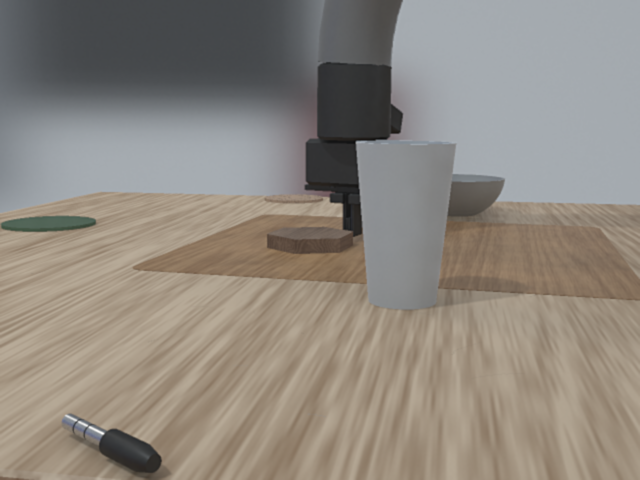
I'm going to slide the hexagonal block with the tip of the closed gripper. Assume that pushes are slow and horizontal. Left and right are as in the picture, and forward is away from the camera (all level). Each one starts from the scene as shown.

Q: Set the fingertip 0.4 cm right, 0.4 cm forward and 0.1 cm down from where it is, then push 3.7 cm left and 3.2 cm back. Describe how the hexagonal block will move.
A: It slides along with almost no turn.

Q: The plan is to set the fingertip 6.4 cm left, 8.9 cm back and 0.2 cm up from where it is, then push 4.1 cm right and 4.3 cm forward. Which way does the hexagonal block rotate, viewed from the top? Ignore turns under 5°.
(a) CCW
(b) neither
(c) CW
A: a

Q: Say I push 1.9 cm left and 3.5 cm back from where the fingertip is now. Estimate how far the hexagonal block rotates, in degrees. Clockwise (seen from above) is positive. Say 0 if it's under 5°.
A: 22

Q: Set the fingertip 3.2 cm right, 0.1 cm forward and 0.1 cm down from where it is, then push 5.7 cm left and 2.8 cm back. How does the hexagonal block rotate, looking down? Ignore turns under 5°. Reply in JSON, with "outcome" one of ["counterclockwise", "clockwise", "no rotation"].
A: {"outcome": "no rotation"}

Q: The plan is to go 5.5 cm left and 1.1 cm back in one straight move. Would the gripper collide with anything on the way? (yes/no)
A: yes

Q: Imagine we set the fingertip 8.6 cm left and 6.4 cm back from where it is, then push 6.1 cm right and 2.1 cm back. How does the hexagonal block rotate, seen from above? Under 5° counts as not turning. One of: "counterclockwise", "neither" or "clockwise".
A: counterclockwise

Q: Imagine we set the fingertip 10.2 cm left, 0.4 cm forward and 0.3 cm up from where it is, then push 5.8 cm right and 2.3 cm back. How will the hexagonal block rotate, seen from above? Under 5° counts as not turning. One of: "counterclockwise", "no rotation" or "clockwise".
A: clockwise

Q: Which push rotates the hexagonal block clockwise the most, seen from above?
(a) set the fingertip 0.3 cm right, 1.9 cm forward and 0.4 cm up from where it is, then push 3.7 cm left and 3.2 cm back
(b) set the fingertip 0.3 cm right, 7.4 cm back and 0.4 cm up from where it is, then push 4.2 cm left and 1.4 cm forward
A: (b)

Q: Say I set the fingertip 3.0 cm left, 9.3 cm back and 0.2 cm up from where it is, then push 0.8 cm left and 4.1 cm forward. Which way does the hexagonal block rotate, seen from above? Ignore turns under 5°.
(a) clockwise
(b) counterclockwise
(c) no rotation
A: c

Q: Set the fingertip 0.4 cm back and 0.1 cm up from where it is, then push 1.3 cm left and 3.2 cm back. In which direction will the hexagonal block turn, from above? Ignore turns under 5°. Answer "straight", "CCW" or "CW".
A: CW

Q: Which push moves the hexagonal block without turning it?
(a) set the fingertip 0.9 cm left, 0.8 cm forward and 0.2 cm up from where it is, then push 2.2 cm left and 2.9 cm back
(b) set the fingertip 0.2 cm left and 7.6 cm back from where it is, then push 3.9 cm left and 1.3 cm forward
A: (a)

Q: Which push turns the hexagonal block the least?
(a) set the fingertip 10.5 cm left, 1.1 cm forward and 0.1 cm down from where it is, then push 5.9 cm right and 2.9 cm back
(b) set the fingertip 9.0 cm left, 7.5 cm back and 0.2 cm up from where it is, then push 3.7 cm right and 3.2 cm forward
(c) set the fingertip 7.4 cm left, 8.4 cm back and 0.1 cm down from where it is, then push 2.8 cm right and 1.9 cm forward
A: (b)

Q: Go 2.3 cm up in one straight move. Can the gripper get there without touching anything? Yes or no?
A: Yes

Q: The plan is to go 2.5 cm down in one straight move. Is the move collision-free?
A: No
